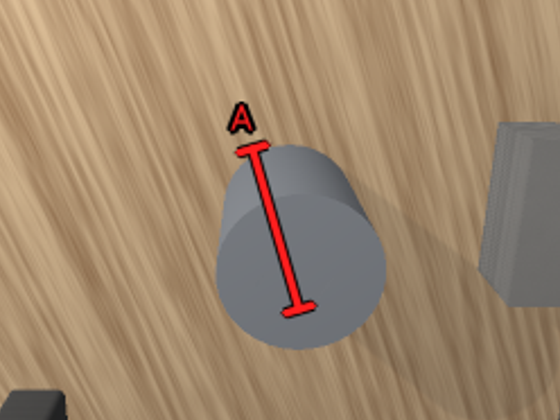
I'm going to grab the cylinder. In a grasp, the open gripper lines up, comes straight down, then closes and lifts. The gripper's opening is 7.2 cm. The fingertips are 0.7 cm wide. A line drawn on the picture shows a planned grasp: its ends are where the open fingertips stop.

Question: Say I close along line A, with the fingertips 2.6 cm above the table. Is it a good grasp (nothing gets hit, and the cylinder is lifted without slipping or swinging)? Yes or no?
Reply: Yes
